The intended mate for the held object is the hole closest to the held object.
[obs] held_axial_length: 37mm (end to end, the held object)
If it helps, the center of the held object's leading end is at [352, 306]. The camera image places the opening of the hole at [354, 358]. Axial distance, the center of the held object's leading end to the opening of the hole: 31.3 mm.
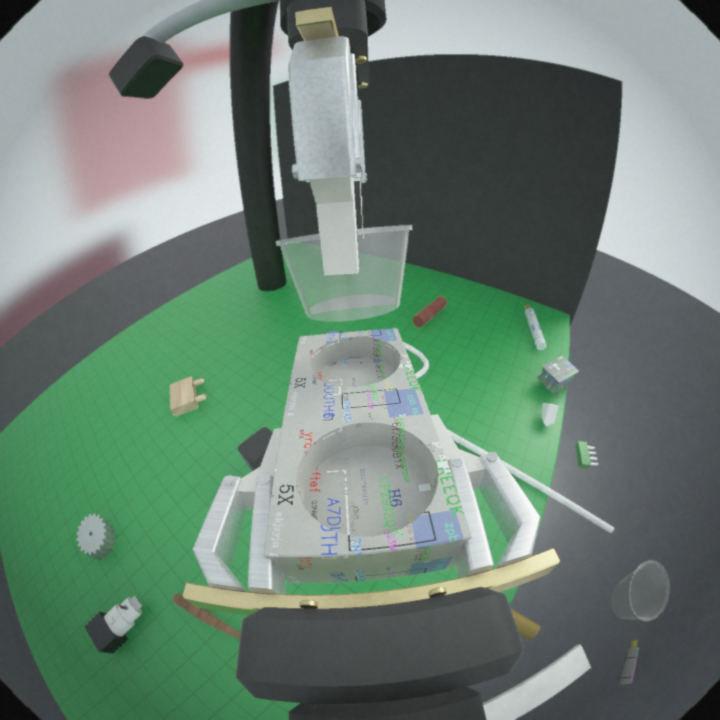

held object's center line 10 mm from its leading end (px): [350, 286]
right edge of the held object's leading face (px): [398, 301]
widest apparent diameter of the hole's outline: 92 px
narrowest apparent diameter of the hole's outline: 50 px
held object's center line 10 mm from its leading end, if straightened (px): [351, 287]
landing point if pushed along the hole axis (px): [356, 361]
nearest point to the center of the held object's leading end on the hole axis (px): [350, 304]
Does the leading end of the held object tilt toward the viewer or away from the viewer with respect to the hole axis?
toward
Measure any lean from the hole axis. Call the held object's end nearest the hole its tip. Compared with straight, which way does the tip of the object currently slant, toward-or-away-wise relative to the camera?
Toward the camera
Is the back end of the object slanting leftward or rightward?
It slants leftward.
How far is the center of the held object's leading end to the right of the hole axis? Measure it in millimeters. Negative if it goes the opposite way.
1.1
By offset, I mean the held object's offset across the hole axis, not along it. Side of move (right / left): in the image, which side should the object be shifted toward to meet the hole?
Left
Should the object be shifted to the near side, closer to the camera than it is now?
No
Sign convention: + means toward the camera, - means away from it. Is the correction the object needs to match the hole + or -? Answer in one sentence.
The correction is -.
